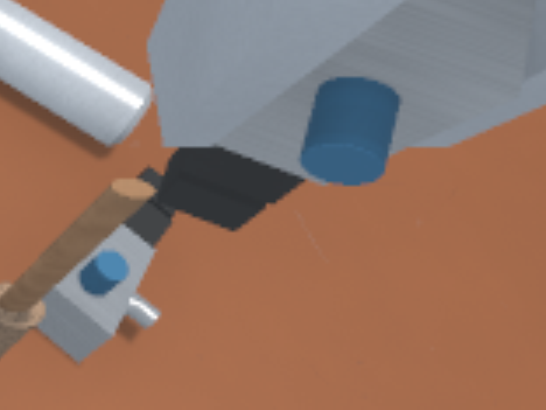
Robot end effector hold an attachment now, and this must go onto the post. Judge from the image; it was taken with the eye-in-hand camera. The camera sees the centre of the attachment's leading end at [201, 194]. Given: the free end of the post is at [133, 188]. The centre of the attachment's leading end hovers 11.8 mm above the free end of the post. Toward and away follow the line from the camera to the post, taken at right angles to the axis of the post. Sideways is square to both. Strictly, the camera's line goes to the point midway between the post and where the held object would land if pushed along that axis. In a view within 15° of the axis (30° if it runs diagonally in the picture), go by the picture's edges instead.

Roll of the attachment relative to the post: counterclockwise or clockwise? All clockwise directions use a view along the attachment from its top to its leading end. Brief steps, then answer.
Across its leading end, its midline runs from [161, 179] to [241, 210]
Matched to the post, that would run from [160, 194] to [242, 194]
So it's rolled about 24° clockwise
Answer: clockwise
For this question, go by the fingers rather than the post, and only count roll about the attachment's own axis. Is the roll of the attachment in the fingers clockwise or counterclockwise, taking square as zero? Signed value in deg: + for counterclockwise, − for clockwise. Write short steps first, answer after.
Across its leading end, its midline runs from [161, 179] to [241, 210]
Square in the fingers, that would run from [160, 194] to [242, 194]
So it's rolled about 24° clockwise
Answer: -24
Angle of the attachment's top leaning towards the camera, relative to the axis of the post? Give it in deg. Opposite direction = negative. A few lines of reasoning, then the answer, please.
If it were straight, the attachment would be seen about 47° from end-on
It's seen about 33° from end-on
Its top leans 47 - 33 = 14° closer to the camera, so its leading end points farther from the camera
Answer: 14
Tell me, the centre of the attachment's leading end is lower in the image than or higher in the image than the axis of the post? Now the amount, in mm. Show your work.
Leading end at [201, 194], post at [133, 188]
Gap along the axis ≈ 11.8 mm
Pushed straight on, it lands at [155, 234]
Its miss has a component of 49.2 px down in the image
Scale that way ≈ 6.89 px/mm
Offset = 49.2 / 6.89 = 7.1 mm
Answer: 7.1 mm lower
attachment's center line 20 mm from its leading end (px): [271, 131]
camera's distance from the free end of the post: 16.4 cm
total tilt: 14 degrees
